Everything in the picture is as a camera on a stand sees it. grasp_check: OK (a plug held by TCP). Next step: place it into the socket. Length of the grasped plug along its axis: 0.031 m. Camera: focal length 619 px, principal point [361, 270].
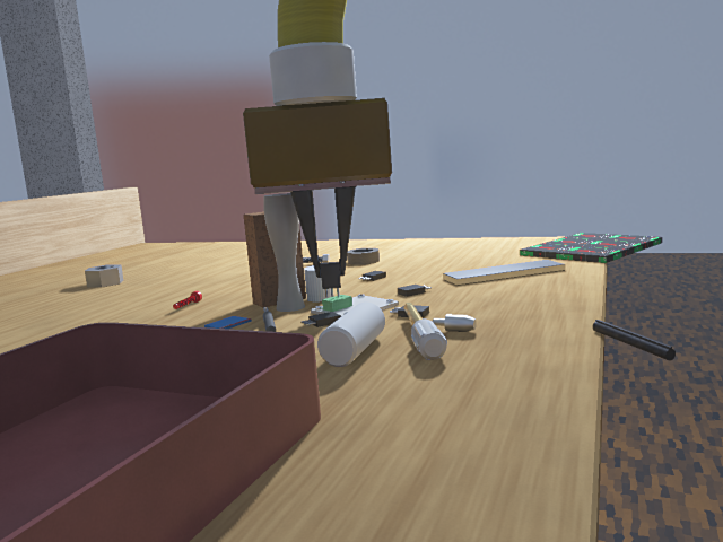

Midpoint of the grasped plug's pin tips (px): [332, 296]
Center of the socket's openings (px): [337, 297]
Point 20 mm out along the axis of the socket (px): [335, 275]
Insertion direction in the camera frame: [0.07, 0.98, 0.19]
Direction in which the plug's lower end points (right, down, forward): [0.07, 0.98, 0.19]
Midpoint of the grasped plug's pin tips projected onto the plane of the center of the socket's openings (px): [332, 299]
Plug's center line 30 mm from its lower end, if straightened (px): [329, 263]
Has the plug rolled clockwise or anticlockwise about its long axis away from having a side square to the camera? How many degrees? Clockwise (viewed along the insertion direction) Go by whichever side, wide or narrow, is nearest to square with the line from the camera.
Hard to tell from this view: probably between 23 deg clockwise and 15 deg anticlockwise. A closer look or another angle would help.
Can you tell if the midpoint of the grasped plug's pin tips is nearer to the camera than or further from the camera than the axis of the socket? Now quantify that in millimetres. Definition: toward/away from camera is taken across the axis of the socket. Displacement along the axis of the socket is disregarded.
Hard to tell from this view: probably between 10 mm nearer and 8 mm further. I'd look again from closer, or from another side.
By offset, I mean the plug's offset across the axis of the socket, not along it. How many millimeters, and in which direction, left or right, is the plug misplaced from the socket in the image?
4 mm, left
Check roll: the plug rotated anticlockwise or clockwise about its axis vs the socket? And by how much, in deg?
Hard to tell from this view: somewhere between 53 deg clockwise and 15 deg clockwise. A closer look or another angle would help.
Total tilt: 0 deg
